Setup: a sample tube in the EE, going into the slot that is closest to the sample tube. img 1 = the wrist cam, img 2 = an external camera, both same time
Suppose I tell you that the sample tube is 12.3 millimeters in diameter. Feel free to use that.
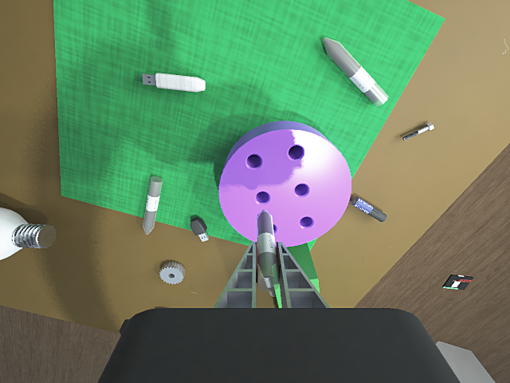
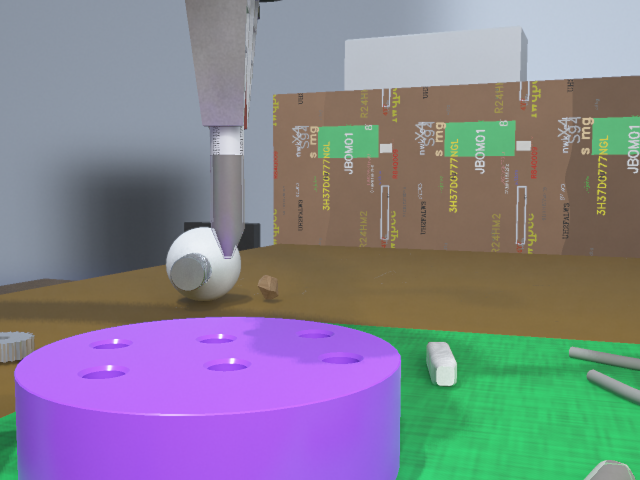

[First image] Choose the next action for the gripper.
Shift the sample tube 1 mm left and 4 mm away from the camera. Then push it straight in.
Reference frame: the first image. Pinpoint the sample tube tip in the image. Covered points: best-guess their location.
[263, 210]
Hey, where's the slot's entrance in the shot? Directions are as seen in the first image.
[262, 198]
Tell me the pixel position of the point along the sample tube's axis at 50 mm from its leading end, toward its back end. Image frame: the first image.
[266, 252]
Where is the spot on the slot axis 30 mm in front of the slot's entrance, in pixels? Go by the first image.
[263, 215]
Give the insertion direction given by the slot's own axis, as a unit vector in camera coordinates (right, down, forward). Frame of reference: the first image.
[0.00, -0.46, 0.89]
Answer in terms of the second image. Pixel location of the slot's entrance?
[216, 338]
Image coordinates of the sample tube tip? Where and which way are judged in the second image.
[227, 258]
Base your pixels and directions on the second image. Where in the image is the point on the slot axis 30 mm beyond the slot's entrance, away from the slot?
[215, 258]
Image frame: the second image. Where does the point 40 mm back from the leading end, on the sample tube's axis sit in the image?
[227, 149]
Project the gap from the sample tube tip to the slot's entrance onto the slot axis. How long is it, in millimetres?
30 mm
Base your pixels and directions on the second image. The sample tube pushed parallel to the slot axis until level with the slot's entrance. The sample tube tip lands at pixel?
[228, 338]
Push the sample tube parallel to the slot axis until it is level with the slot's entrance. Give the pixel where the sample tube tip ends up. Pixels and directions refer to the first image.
[262, 193]
